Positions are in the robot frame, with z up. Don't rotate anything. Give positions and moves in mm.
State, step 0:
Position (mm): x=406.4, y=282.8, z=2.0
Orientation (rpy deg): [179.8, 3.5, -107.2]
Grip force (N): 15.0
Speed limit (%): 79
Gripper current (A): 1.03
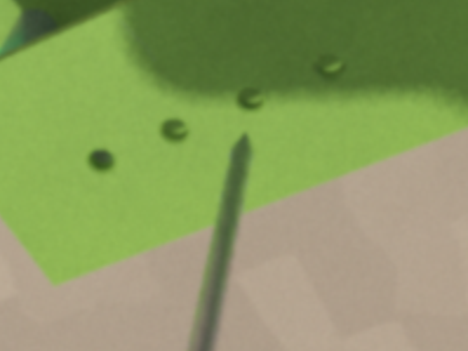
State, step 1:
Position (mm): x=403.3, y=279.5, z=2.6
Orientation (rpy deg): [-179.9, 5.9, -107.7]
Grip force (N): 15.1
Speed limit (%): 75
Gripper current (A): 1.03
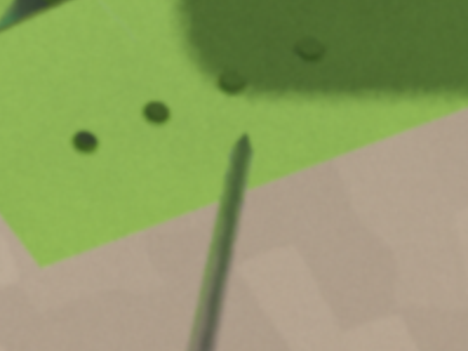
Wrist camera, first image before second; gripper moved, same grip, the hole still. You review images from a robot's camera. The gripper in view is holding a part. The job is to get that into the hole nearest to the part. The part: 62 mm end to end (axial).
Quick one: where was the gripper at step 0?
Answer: x=406.4, y=282.8, z=2.0
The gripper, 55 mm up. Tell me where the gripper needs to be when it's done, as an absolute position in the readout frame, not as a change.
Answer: x=403.3, y=279.5, z=57.6
